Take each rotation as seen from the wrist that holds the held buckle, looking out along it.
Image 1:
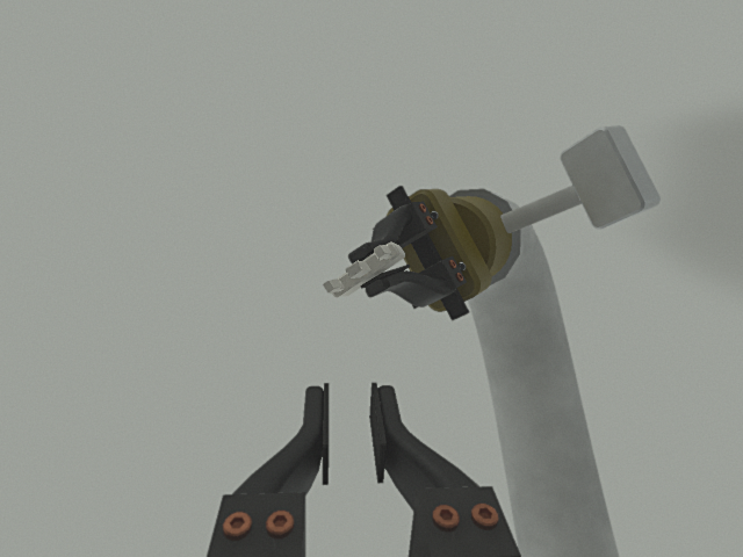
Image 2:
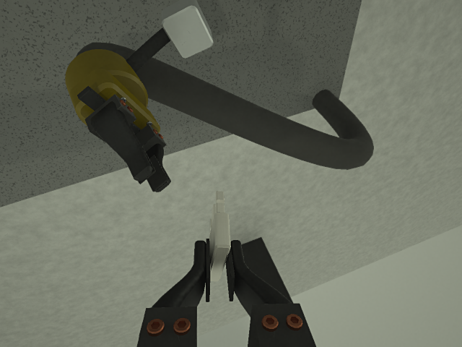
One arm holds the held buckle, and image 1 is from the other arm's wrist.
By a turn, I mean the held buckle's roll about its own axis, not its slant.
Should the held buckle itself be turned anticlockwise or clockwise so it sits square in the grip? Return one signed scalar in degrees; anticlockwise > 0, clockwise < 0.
6
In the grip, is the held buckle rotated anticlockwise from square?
No
